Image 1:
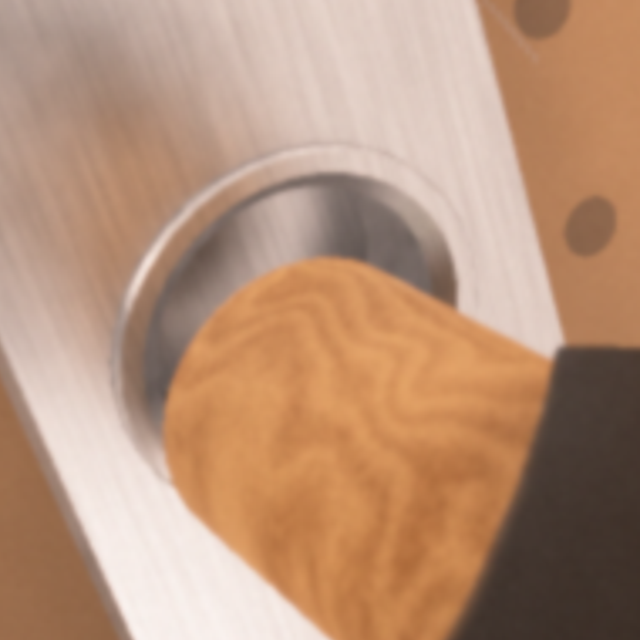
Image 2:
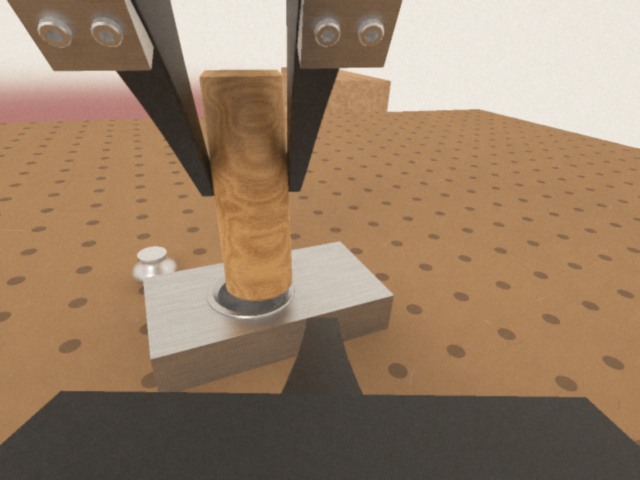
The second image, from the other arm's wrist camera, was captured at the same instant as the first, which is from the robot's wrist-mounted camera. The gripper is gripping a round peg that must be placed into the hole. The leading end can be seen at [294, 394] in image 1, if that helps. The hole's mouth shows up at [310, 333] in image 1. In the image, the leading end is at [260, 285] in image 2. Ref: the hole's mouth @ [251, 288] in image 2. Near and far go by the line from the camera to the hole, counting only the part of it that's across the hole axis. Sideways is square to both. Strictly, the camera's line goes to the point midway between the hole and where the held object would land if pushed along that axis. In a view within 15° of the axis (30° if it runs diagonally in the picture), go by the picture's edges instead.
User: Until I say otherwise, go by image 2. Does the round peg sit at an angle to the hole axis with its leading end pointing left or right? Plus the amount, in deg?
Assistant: right, 3°
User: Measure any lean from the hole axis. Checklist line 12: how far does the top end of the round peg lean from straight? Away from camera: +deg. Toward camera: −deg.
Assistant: 5°
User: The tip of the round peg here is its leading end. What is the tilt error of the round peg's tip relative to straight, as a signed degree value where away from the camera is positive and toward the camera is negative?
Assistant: -5°
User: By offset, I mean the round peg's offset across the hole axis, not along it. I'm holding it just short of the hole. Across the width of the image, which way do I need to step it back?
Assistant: To the left.
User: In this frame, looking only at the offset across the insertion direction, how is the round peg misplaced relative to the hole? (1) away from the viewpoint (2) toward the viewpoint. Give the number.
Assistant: 2
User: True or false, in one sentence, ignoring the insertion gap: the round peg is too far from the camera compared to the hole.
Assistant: False, it is not too far from the camera.
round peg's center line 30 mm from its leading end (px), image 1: [482, 523]
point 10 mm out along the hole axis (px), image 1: [356, 374]
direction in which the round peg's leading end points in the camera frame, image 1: [-0.64, -0.17, 0.75]
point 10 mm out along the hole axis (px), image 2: [250, 268]
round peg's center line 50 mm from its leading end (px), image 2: [249, 166]
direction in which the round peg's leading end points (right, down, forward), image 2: [0.01, 0.91, 0.41]
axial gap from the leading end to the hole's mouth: 4 mm
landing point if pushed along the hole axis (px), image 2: [260, 292]
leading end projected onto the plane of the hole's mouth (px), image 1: [278, 378]
